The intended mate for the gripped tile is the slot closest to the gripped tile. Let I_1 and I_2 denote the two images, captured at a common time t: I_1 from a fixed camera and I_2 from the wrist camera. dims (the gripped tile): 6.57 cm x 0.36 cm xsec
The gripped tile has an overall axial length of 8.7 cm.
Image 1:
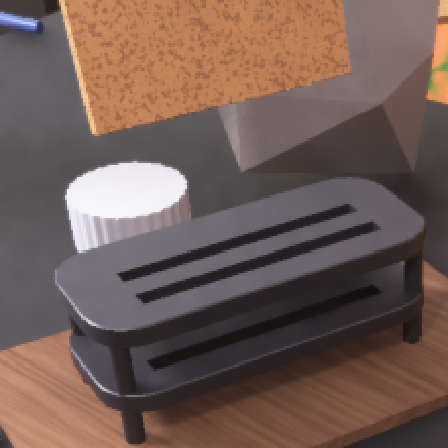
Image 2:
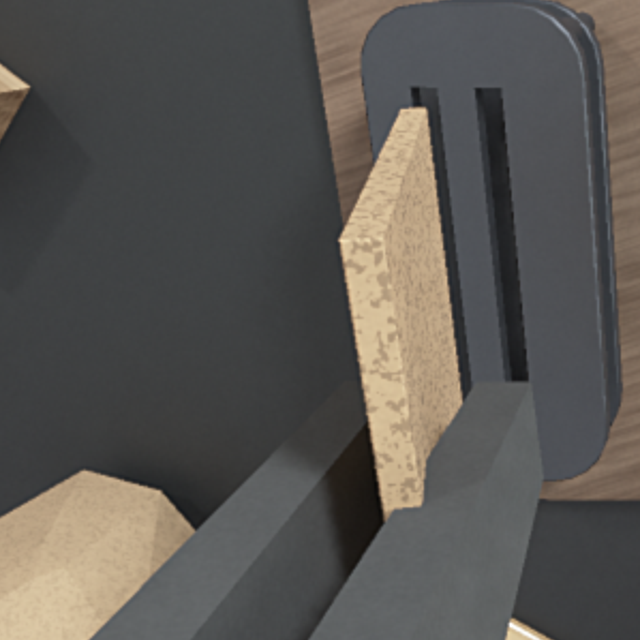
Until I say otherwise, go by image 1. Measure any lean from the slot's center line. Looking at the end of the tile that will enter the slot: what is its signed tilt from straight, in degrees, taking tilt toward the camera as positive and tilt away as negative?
13°

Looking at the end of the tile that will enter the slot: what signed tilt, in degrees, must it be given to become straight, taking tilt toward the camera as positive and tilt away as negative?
-13°

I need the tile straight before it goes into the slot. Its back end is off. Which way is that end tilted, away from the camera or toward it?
Away from the camera.

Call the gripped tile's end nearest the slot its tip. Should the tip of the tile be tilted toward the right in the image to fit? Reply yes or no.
no

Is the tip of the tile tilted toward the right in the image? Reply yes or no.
yes

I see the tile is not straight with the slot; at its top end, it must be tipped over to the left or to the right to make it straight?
It must be tipped to the right.

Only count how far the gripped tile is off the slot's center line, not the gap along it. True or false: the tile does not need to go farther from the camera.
False
